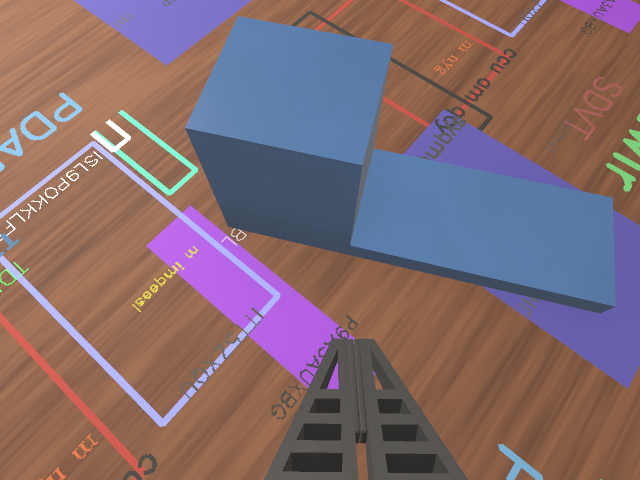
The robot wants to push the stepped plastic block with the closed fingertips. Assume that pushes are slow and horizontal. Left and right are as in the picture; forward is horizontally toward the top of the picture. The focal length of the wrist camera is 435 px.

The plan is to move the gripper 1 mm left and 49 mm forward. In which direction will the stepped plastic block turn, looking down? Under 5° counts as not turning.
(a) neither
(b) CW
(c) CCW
a

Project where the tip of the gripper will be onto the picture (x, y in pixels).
(345, 205)
